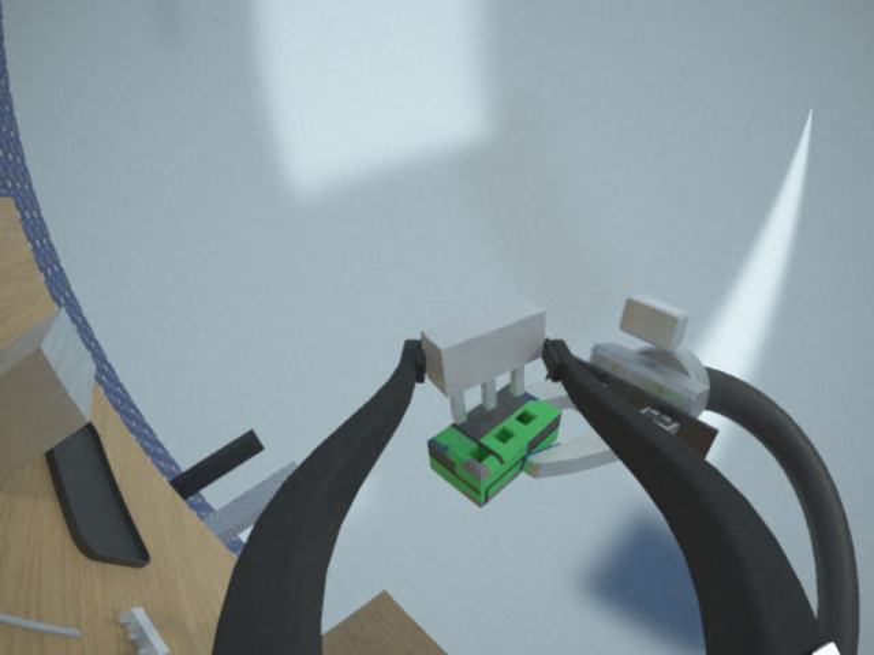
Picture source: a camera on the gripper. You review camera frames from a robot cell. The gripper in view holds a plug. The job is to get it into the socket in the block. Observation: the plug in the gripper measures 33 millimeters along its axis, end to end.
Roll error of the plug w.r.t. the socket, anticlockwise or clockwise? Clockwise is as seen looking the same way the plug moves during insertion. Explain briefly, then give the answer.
Across its leading end, its midline runs from [454, 421] to [521, 390]
Matched to the socket, that would run from [460, 426] to [514, 386]
So it's rolled about 14° clockwise
Final answer: clockwise
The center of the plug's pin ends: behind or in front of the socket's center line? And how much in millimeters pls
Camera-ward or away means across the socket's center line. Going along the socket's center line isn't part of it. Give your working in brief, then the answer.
Leading end at [489, 405], socket at [503, 434]
Gap along the axis ≈ 9.5 mm
Pushed straight in, it lands at [489, 425]
Its miss has a component of 9.0 px away from the viewer
Scale that way ≈ 2.01 px/mm
Offset = 9.0 / 2.01 = 4.5 mm
Final answer: behind, 4.5 mm
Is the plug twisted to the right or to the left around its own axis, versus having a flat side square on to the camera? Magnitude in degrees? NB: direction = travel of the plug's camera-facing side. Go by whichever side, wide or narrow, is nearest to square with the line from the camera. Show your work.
Across its leading end, its midline runs from [454, 421] to [521, 390]
Square to the camera, that would run from [449, 407] to [529, 403]
So it's rolled about 32° to the right
Final answer: right, 32°
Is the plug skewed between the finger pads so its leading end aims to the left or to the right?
right
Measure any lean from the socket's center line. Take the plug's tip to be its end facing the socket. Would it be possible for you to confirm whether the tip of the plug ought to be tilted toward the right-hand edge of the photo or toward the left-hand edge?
It ought to be tilted toward the left-hand edge.
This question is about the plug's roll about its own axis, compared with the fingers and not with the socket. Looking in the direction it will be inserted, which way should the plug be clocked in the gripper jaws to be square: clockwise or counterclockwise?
Clockwise
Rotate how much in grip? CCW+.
-30°
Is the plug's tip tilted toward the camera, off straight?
Yes.
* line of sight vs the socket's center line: 43°
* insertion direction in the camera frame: [0.05, 0.83, 0.55]
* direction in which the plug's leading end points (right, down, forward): [0.09, 0.86, 0.51]
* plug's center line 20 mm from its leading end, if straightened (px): [489, 359]
